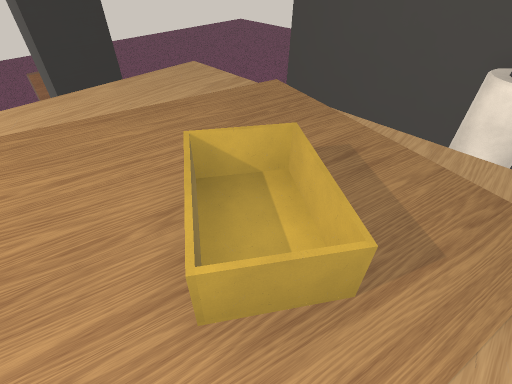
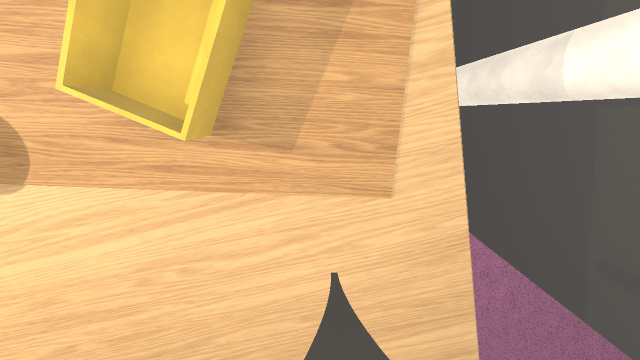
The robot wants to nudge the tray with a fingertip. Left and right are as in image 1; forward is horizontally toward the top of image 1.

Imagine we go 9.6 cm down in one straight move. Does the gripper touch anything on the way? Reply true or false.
true
